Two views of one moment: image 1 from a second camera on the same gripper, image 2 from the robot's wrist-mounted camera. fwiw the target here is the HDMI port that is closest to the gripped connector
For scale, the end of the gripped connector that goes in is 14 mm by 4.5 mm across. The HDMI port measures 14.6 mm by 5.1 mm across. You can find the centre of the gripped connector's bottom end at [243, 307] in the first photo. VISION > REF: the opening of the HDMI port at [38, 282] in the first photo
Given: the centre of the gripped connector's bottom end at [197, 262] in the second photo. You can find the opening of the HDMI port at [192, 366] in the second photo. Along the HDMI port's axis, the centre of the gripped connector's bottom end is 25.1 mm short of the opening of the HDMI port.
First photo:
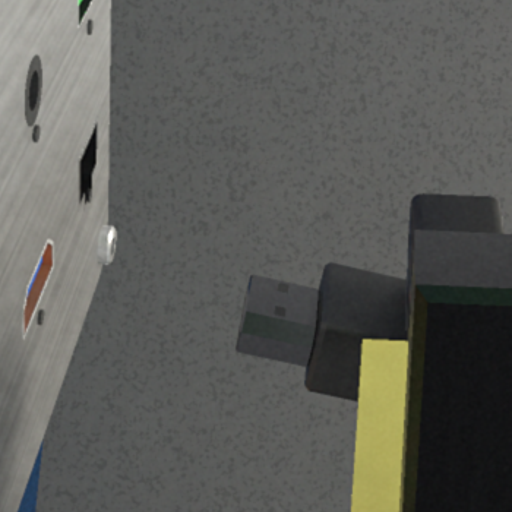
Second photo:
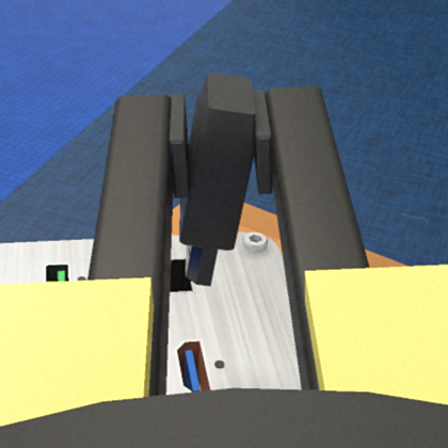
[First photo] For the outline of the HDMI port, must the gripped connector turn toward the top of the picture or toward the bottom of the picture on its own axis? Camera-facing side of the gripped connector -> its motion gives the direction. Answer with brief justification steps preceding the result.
Across its tip, its midline runs from [239, 323] to [247, 291]
Matched to the HDMI port, that would run from [240, 321] to [247, 293]
So it's rolled about 8° toward the top of the picture
Answer: Down
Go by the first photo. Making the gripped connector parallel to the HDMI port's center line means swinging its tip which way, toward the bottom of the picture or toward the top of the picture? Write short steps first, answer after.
Tip at [243, 307]
10 mm back along its center line: [322, 325]
If it were straight, that would be at [324, 317]
The difference has a component of 8.0 px toward the bottom of the picture
At about 8.1 px/mm, that's 8.0 / 8.1 = 1.0 mm
Its back end leans asin(1.0 / 10) = 6° that way, so its tip points toward the top of the picture
Answer: Down
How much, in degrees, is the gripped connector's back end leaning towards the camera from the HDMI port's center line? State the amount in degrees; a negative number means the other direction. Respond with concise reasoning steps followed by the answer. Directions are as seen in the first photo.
If it were straight, the gripped connector would be seen about 88° from end-on
It's seen about 91° from end-on
Its back end leans 91 - 88 = 3° further from the camera, so its tip points nearer to the camera
Answer: -3
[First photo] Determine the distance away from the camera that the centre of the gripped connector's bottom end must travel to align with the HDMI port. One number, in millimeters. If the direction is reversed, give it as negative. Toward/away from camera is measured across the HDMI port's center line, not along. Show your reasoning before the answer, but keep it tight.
The first photo: tip at [243, 307], HDMI port at [38, 282]
The second photo: tip at [197, 262], HDMI port at [192, 366]
Let g be the gap along the axis, d the offset away from the first photo's camera, and s the offset downward in the first photo
s ≈ 0.1 mm
In the first photo it looks 24.5 mm out along the axis: 0.98 g + 0.2 d = 24.5
In the second photo it looks 18.4 mm out along the axis: 0.74 g + 0.6 d - 0.3 s = 18.4
Solving: g = 25.0 mm, d = -0.2 mm
Answer: 0.2
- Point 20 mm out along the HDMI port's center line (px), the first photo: [202, 301]
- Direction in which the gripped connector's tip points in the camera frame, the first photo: [-0.97, -0.22, -0.12]
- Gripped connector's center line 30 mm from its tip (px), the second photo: [225, 118]
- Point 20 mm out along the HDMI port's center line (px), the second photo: [196, 284]
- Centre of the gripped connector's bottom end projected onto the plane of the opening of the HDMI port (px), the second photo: [192, 367]
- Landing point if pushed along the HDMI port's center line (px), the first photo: [38, 282]
